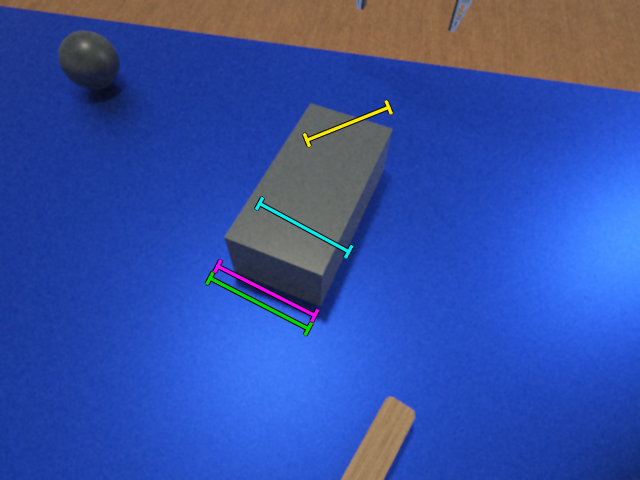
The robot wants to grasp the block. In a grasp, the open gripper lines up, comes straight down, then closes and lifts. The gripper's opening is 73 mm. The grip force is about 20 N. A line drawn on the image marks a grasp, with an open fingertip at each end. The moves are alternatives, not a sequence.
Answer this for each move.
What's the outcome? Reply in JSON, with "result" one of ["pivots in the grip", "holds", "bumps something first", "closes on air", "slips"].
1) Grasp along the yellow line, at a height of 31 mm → {"result": "bumps something first"}
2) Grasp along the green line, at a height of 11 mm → {"result": "closes on air"}
